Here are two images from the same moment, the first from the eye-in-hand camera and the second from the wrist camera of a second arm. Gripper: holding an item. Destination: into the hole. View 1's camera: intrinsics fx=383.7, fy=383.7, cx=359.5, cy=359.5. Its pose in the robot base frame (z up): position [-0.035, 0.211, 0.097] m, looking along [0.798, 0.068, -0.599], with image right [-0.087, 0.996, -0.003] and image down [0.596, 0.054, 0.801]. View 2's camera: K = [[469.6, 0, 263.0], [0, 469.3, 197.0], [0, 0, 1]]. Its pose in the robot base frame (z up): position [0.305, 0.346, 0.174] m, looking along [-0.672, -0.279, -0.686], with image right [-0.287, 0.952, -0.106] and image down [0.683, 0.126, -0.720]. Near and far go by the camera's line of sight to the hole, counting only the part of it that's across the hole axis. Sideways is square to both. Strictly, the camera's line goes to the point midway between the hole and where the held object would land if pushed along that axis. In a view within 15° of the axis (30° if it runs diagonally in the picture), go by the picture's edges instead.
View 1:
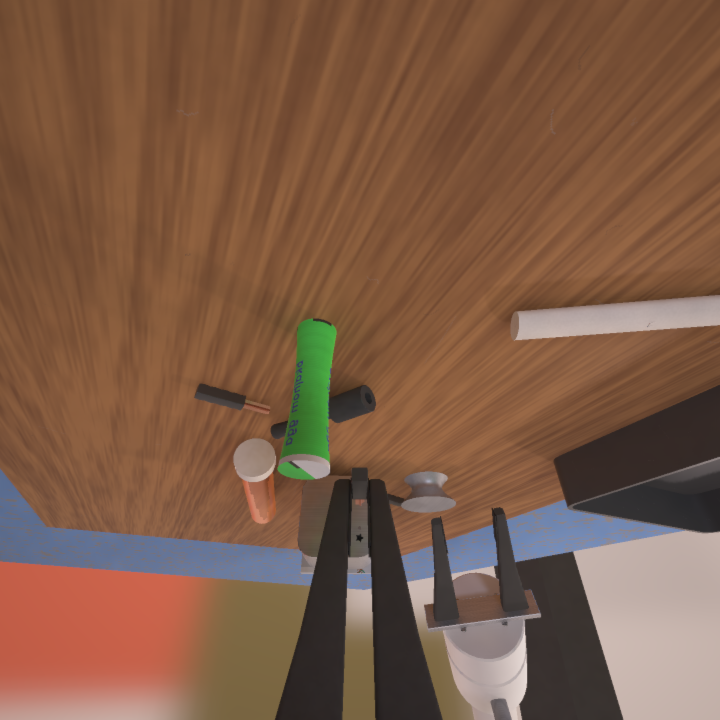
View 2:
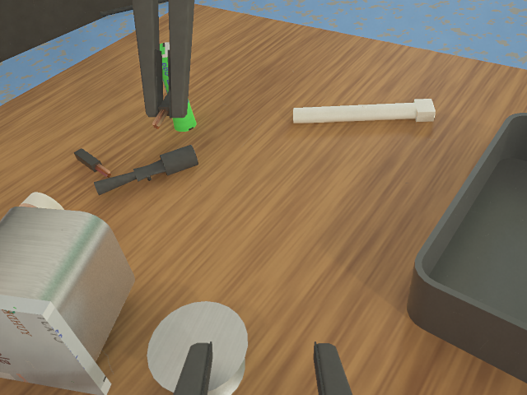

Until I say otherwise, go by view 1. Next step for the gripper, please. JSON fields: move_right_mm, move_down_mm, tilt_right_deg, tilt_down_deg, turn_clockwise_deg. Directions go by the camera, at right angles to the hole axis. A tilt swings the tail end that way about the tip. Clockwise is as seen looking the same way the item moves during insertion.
{"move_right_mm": 0.0, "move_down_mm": 0.0, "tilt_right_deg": 0, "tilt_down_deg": 0, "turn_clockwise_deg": 0}
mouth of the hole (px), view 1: [359, 537]
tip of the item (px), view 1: [359, 502]
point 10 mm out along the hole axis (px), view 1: [359, 533]
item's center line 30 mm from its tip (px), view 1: [359, 478]
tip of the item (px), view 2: [155, 126]
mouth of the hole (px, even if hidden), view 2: [91, 229]
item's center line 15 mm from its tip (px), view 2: [166, 109]
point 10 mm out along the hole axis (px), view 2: [102, 211]
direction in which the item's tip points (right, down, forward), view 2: [-0.21, 0.69, -0.69]
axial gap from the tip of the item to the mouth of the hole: 69.5 mm
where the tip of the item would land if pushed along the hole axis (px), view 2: [91, 229]
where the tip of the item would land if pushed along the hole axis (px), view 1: [359, 537]
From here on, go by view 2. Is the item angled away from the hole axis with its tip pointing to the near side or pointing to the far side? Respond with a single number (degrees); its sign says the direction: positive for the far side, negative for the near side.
0
